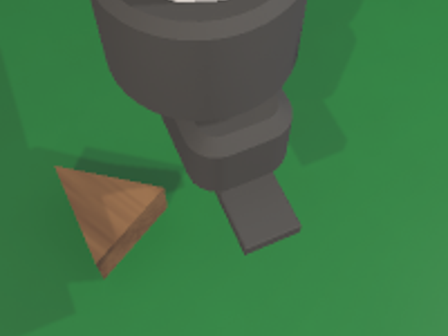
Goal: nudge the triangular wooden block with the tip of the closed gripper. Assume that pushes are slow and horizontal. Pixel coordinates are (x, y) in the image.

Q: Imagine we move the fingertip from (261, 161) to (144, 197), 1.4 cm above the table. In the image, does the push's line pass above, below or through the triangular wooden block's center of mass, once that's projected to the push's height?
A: Through it

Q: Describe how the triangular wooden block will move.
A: It slides along with almost no turn.
